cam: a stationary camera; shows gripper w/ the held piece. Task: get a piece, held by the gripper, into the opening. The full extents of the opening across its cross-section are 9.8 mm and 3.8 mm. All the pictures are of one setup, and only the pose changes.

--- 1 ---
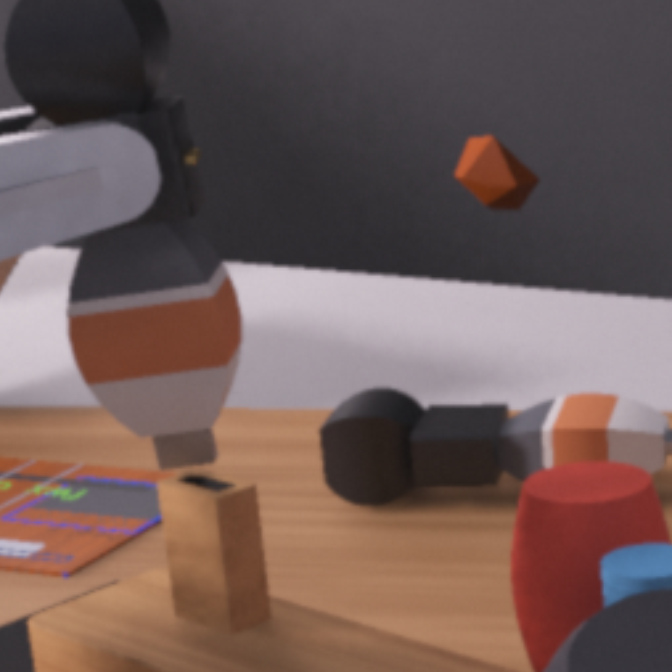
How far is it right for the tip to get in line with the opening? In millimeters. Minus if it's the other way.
+2.1
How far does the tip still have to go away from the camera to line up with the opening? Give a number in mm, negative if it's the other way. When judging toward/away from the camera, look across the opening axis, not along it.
-4.9
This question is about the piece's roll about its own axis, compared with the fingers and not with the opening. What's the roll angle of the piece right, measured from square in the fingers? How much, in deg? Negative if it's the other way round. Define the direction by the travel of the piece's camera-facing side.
-27
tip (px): [189, 464]
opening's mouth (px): [206, 482]
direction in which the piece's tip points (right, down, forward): [0.15, 0.91, 0.39]

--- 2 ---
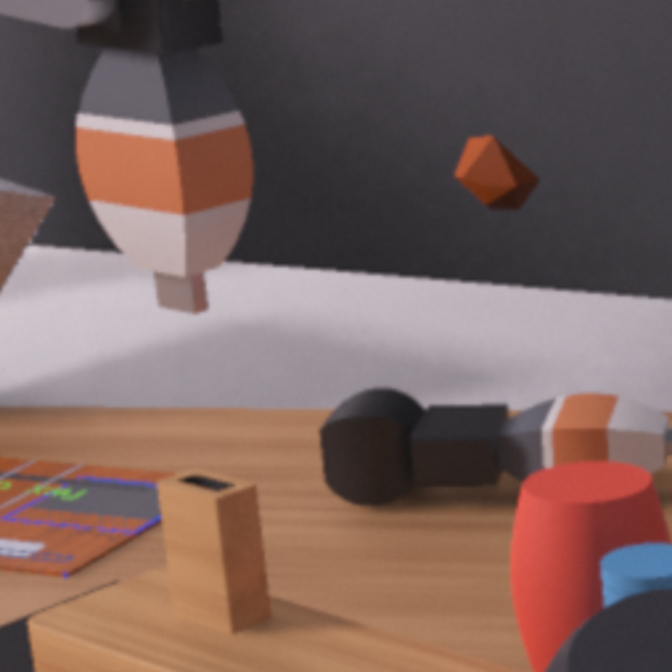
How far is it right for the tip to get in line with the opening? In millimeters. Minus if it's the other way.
+0.2
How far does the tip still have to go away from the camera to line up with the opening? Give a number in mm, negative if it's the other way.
-0.2
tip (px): [183, 308]
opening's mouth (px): [206, 482]
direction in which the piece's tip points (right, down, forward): [0.05, 0.93, 0.37]

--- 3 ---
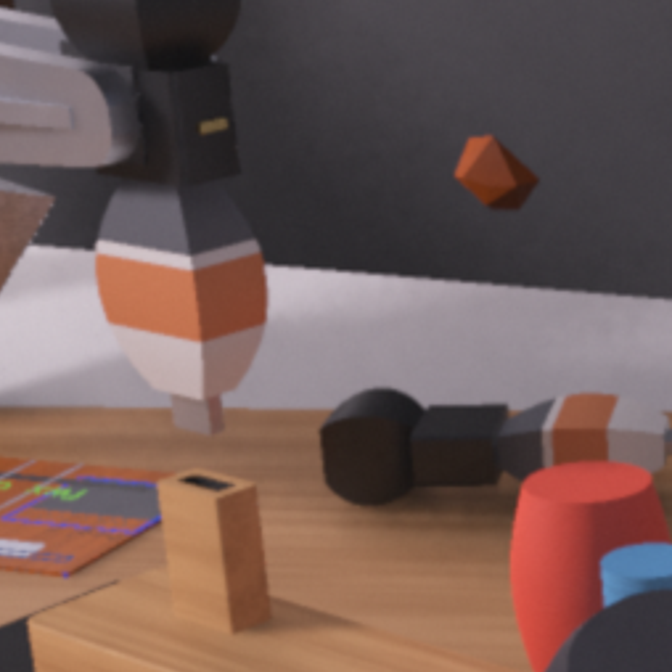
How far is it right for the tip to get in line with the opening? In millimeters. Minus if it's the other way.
0.0
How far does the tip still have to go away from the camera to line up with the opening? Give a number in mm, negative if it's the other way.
0.0
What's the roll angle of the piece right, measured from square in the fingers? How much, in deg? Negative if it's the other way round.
0
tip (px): [199, 428]
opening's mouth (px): [206, 482]
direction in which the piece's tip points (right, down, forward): [0.05, 0.93, 0.37]

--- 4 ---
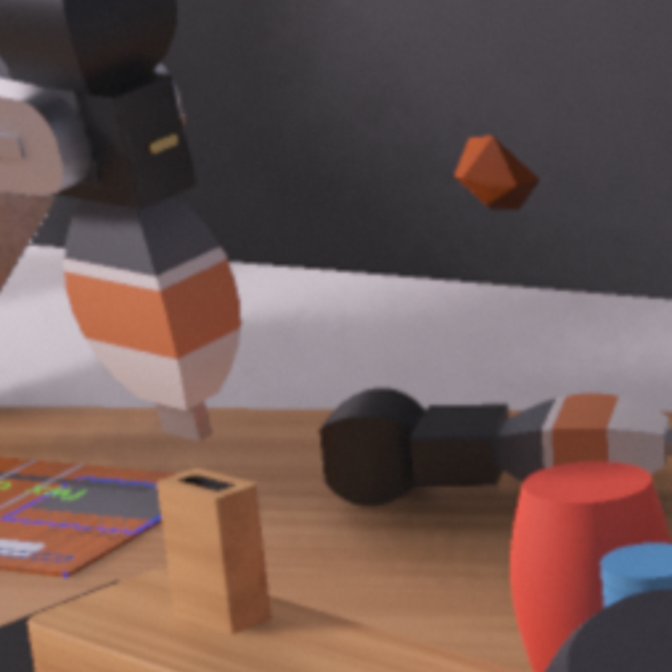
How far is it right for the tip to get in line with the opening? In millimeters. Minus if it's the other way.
+1.7
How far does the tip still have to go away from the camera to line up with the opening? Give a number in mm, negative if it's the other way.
+0.2
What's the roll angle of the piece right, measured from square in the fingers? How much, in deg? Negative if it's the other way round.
0
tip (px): [188, 433]
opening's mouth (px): [206, 482]
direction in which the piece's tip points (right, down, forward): [0.14, 0.87, 0.48]
